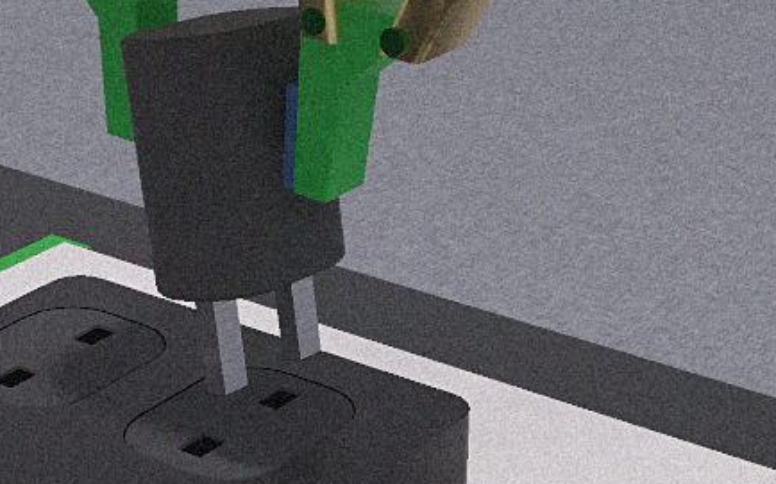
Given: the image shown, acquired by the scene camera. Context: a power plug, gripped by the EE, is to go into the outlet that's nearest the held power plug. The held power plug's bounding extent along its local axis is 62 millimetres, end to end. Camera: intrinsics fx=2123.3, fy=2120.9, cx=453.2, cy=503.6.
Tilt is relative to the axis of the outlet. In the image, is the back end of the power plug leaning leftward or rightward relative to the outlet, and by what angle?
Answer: Leftward, 6°
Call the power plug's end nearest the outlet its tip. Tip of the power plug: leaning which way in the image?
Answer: Right
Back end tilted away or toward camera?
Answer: away
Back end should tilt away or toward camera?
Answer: toward
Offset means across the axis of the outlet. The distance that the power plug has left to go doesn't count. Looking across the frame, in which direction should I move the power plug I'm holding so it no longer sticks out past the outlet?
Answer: To the left.
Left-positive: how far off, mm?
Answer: -4.7 mm
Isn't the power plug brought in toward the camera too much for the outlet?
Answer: No
